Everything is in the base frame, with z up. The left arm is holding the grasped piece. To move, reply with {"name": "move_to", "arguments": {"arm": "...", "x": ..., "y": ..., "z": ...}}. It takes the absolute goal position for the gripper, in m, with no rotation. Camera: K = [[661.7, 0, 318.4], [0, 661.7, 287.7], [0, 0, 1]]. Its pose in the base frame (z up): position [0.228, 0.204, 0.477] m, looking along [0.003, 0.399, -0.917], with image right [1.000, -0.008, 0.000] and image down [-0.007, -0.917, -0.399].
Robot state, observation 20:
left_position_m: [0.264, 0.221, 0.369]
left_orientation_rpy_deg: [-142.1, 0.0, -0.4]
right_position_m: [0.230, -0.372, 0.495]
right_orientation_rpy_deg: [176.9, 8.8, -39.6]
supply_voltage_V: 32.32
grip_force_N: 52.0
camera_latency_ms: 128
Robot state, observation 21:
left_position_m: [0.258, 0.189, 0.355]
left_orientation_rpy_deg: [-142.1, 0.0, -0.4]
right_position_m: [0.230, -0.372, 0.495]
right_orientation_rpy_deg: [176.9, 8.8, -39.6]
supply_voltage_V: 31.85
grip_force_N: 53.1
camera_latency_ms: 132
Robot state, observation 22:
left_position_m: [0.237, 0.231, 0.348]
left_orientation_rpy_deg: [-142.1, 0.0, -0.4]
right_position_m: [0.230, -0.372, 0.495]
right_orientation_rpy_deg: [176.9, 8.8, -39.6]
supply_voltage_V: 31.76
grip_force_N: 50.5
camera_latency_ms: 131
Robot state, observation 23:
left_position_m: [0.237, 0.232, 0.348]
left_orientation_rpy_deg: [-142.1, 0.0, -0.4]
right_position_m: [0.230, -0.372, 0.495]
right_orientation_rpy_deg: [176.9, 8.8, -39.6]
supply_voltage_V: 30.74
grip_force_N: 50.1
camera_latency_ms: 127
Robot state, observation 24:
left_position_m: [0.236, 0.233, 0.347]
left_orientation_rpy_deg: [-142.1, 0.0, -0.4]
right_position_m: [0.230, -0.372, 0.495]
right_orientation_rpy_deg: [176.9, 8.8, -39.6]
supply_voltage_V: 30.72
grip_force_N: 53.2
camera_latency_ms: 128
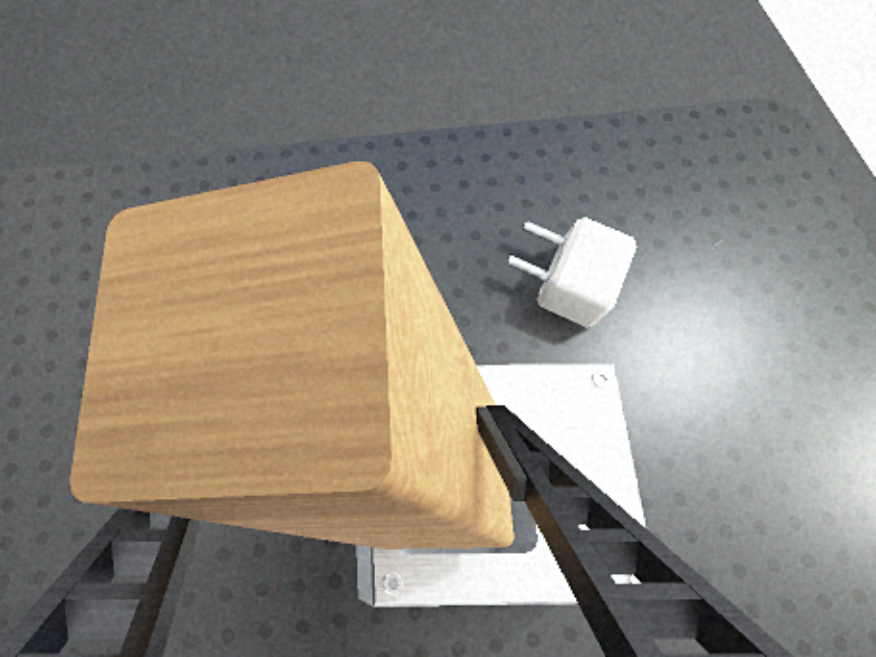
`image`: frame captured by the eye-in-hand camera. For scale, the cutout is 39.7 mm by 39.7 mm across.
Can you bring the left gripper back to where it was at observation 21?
{"name": "move_to", "arguments": {"arm": "left", "x": 0.258, "y": 0.189, "z": 0.355}}
